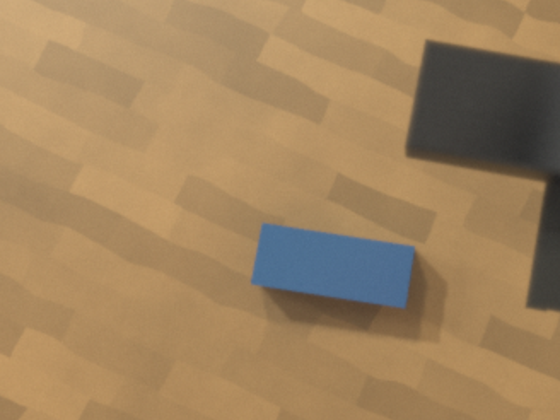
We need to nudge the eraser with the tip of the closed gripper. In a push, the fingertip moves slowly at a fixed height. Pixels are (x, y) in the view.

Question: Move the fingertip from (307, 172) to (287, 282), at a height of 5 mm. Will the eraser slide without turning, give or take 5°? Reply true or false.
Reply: false
